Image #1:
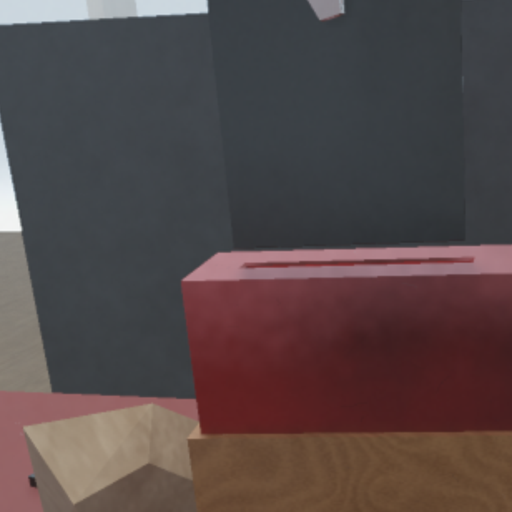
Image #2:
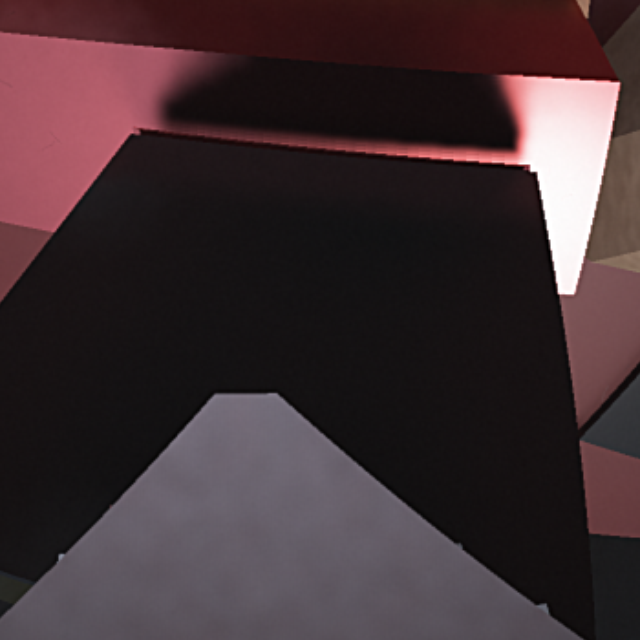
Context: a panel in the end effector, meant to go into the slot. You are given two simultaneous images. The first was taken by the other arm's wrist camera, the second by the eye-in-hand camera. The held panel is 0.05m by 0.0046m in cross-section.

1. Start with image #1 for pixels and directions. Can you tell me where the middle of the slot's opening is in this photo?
(356, 262)
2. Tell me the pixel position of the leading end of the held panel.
(349, 243)
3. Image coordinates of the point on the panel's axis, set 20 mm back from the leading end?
(343, 146)
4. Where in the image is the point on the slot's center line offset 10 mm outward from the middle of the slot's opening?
(353, 216)
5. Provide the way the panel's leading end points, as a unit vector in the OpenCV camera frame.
[0.05, 0.93, 0.37]
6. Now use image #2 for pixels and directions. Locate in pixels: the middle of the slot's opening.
(325, 170)
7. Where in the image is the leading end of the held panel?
(328, 170)
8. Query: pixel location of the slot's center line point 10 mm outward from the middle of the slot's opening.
(313, 211)
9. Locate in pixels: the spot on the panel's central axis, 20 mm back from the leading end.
(301, 269)
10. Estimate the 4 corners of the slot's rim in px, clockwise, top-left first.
(137, 132), (524, 169), (519, 202), (139, 164)
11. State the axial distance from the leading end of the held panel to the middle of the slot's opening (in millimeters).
4.7
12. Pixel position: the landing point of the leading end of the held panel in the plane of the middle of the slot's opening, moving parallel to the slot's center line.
(333, 152)
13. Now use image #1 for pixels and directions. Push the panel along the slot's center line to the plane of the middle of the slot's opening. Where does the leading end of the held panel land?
(351, 265)
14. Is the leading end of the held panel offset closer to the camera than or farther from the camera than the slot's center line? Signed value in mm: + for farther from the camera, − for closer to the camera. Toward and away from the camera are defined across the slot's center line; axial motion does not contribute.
-2.5
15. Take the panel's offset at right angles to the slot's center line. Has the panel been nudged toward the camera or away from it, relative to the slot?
Toward it
